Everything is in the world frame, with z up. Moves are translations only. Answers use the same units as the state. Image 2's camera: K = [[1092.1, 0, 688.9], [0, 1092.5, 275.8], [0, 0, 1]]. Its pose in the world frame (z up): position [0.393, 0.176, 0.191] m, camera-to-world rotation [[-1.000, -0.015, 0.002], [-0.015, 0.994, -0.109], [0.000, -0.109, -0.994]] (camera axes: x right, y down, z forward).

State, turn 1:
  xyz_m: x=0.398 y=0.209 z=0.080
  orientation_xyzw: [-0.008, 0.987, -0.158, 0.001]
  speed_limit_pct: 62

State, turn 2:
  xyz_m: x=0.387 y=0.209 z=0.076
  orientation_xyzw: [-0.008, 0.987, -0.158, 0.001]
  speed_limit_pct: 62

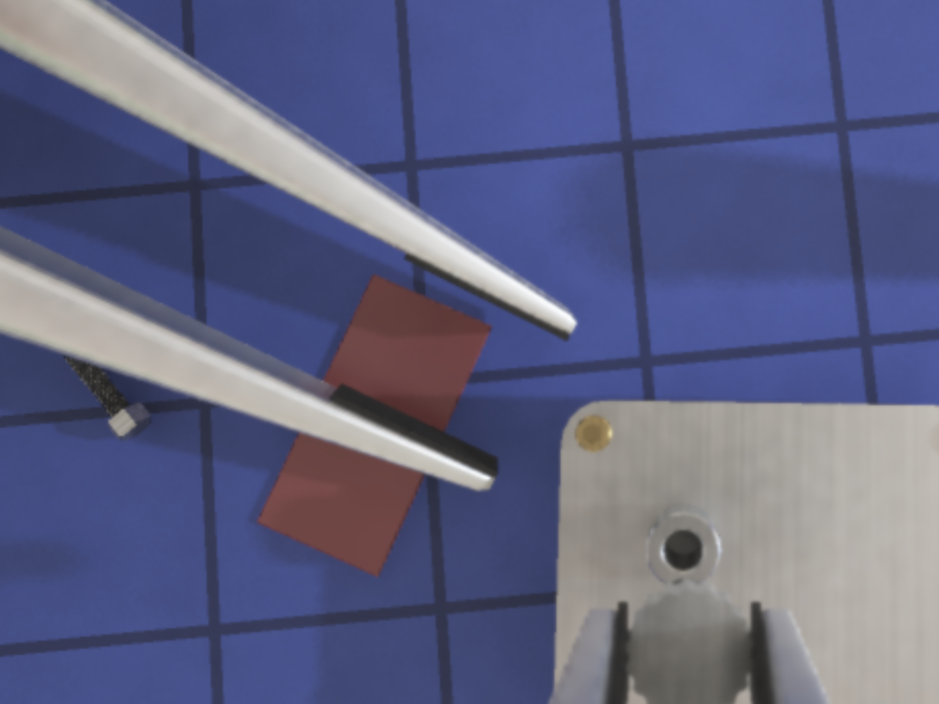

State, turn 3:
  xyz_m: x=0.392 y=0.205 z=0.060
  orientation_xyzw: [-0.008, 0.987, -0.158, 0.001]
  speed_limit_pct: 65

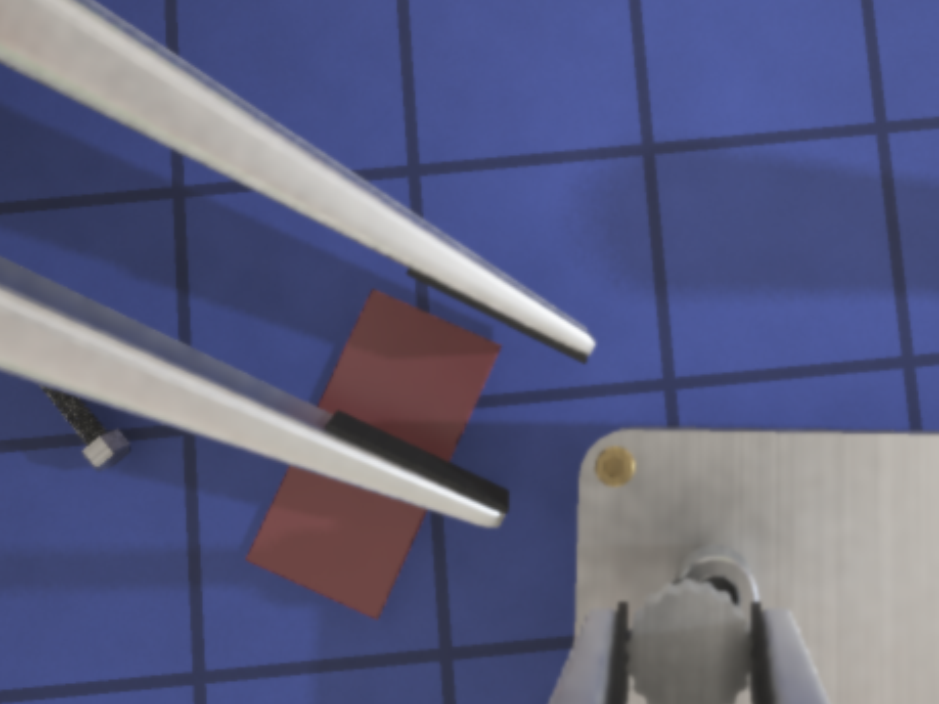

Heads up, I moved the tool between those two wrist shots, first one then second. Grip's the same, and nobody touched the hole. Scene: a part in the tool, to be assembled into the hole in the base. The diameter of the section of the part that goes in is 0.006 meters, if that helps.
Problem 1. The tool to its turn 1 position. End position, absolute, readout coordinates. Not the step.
x=0.398 y=0.209 z=0.080
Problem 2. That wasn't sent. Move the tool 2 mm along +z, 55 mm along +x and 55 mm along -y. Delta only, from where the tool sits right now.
x=0.055 y=-0.055 z=0.002
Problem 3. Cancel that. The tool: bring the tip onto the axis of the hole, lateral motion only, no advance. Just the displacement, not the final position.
x=-0.004 y=0.000 z=0.000
